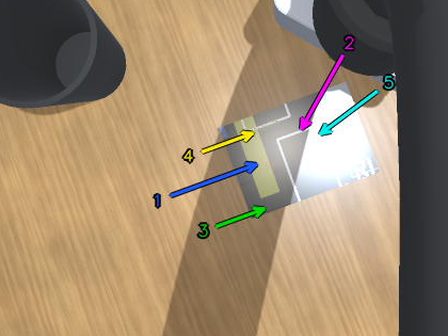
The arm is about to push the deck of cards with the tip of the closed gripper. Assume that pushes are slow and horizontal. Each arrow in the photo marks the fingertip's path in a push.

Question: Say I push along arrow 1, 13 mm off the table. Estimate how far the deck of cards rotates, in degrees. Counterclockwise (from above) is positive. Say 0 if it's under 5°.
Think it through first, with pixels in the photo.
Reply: The push goes from (171, 195) to (255, 164).
In the photo, it goes mostly right.
The center of mass is at (298, 149).
The push's line passes through the center of mass.
Pushing right, through the center of mass, slides it with almost no turn.
Answer: 0
